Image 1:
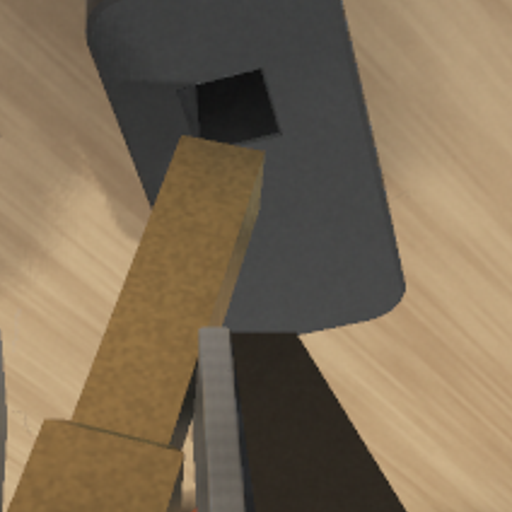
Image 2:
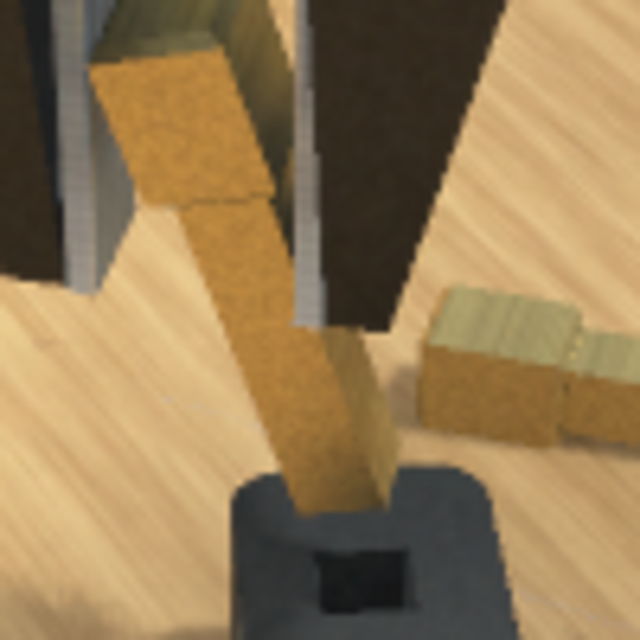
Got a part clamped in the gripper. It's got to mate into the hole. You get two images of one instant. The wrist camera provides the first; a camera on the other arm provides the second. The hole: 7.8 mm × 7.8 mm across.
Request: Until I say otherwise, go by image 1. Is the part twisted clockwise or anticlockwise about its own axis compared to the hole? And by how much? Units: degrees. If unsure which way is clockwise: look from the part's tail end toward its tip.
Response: clockwise, 18°

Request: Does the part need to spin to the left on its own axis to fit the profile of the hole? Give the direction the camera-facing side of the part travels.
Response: yes

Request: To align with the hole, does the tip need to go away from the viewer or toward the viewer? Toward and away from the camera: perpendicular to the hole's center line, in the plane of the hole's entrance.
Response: away

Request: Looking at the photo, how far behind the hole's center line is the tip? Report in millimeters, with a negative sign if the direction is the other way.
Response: -0.9

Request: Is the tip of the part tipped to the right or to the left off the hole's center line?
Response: right

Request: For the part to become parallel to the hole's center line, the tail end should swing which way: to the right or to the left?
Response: right

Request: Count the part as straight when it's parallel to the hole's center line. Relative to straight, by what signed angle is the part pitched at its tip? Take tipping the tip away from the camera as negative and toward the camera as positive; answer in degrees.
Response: +3°

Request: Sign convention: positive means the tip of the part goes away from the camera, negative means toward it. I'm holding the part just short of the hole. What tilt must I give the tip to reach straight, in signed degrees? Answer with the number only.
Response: 3

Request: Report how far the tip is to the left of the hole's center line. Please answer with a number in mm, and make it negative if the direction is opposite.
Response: 1.3

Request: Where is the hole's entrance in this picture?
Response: [230, 112]

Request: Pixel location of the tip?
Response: [220, 173]

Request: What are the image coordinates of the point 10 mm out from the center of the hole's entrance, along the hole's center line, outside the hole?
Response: [236, 181]

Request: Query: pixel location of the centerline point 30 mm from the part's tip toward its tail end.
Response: [125, 443]

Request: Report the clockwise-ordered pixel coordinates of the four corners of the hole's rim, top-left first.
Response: [179, 90], [261, 70], [279, 134], [200, 153]

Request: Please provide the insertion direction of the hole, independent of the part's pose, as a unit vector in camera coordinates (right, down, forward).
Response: [0.01, -0.71, 0.71]

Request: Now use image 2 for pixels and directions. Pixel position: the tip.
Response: [350, 480]

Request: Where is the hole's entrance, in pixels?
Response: [363, 579]

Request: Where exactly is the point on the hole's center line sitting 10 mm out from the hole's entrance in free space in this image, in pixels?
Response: [366, 487]

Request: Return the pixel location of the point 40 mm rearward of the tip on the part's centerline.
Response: [196, 80]

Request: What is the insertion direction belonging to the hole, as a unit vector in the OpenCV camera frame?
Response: [-0.01, 0.74, 0.67]

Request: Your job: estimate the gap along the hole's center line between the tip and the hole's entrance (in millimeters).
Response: 9.9 mm

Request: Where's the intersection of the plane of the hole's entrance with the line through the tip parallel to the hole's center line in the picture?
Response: [348, 571]

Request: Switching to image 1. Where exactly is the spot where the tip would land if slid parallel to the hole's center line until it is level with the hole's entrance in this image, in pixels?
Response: [215, 106]

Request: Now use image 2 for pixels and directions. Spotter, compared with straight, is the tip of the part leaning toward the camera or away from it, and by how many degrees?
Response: Away from the camera, 2°

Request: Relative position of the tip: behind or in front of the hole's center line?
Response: behind
